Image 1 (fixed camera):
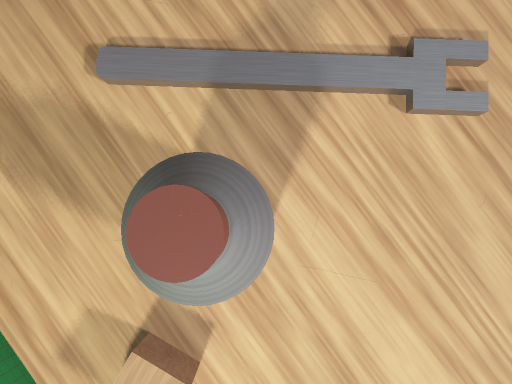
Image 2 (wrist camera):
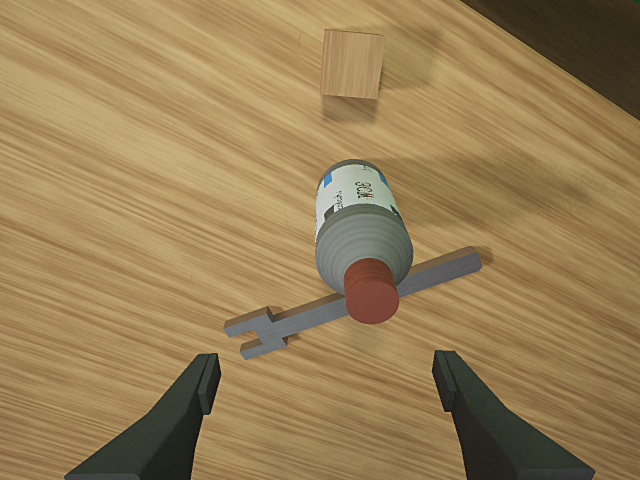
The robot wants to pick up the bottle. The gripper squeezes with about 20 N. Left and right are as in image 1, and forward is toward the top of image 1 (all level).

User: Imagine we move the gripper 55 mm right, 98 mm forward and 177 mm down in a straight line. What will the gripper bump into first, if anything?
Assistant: The bottle
